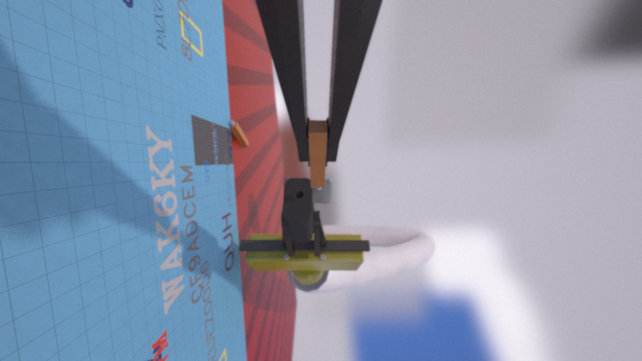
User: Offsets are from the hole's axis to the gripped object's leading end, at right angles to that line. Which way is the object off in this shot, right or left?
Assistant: It's off to the right.

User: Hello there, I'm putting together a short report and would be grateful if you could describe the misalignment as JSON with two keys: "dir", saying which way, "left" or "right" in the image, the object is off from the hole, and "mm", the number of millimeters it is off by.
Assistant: {"dir": "right", "mm": 11}

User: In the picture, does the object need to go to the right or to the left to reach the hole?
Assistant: It needs to go to the left.
